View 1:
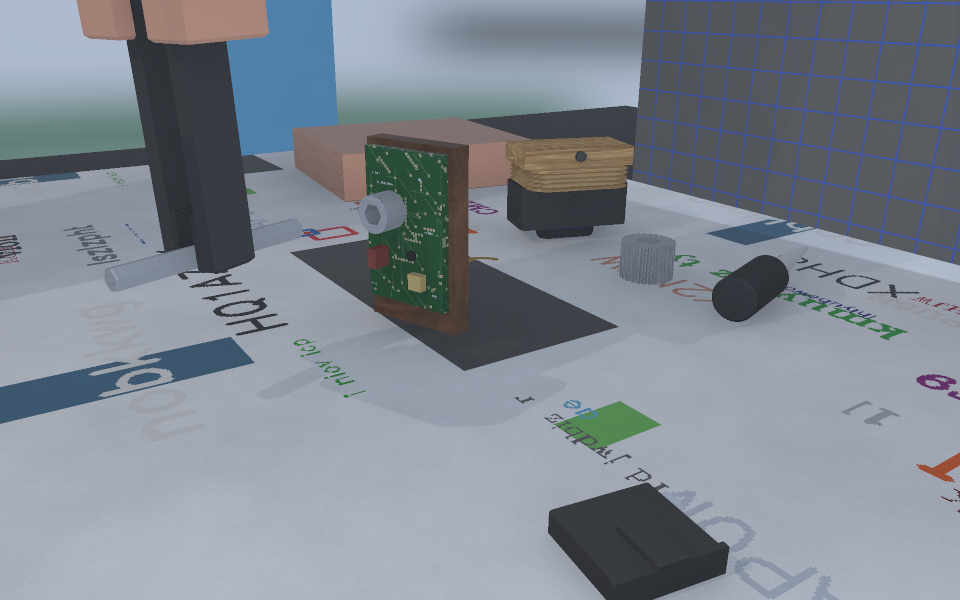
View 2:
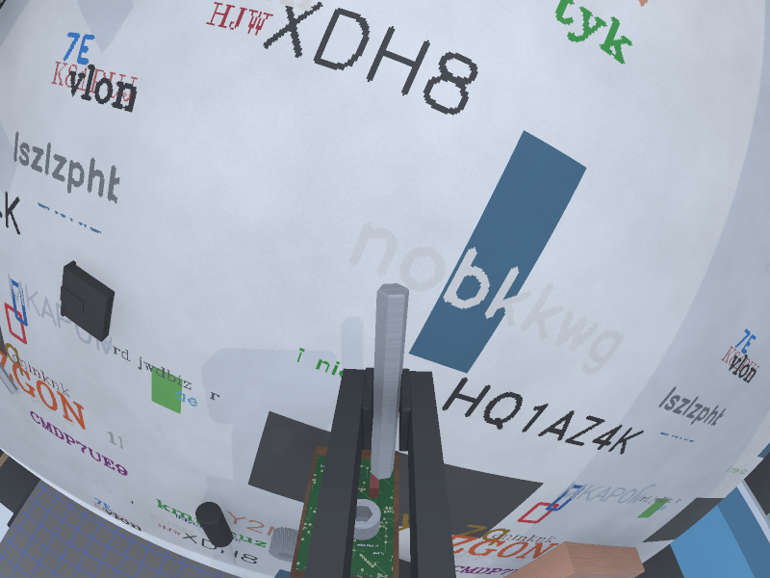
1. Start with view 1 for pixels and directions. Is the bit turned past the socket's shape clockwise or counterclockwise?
counterclockwise
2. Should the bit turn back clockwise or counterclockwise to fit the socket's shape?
clockwise
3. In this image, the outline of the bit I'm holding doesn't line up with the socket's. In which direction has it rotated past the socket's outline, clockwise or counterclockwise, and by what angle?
Counterclockwise, 14°.
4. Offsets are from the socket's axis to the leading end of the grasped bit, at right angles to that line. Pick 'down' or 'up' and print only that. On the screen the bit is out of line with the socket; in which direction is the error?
up
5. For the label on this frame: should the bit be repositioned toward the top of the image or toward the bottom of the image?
Bottom
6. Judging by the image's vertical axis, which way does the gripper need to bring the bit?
Down
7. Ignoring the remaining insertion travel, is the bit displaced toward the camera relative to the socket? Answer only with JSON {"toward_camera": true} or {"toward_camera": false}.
{"toward_camera": false}
